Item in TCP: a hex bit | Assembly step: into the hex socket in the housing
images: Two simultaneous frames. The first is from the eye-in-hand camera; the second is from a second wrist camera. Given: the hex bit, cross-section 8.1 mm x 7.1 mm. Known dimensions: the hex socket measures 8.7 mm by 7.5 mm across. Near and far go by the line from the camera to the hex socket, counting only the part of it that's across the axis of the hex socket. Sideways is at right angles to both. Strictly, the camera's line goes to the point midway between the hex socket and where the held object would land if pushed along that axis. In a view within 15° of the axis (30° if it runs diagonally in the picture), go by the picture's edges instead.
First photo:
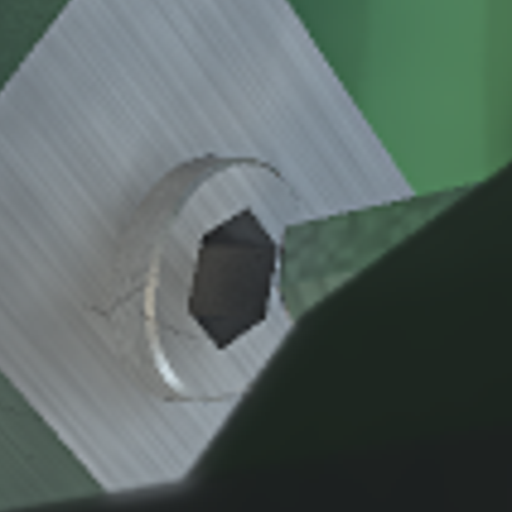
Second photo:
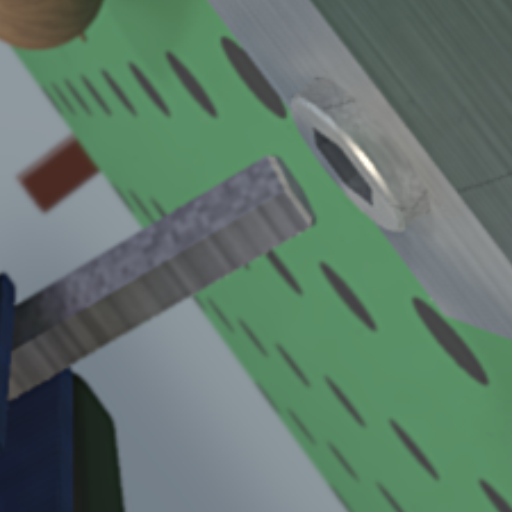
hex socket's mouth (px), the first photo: [234, 277]
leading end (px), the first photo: [300, 281]
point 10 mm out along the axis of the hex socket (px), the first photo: [359, 283]
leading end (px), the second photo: [296, 187]
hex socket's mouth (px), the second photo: [342, 166]
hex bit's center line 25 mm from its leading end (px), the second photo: [66, 321]
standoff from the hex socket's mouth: 4.5 mm
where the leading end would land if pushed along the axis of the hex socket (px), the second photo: [334, 157]
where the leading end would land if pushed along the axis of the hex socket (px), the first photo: [245, 279]

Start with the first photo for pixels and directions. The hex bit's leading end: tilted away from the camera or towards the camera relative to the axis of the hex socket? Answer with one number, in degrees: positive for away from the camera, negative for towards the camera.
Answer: -14

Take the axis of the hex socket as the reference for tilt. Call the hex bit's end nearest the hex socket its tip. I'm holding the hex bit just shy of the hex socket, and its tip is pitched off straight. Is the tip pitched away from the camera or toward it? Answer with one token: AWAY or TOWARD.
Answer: TOWARD

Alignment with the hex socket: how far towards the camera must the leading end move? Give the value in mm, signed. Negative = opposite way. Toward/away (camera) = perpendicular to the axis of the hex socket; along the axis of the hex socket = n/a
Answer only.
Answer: +1.1

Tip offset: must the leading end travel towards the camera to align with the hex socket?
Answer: yes

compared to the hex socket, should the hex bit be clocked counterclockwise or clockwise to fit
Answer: counterclockwise

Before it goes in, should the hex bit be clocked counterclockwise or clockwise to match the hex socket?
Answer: counterclockwise

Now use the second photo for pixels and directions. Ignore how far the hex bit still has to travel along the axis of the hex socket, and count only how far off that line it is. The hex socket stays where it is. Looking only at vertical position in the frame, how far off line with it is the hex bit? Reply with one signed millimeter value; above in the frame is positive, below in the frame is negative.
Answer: +1.0 mm

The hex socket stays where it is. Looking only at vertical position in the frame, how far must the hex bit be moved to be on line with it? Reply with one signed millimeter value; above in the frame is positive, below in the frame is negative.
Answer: -1.0 mm
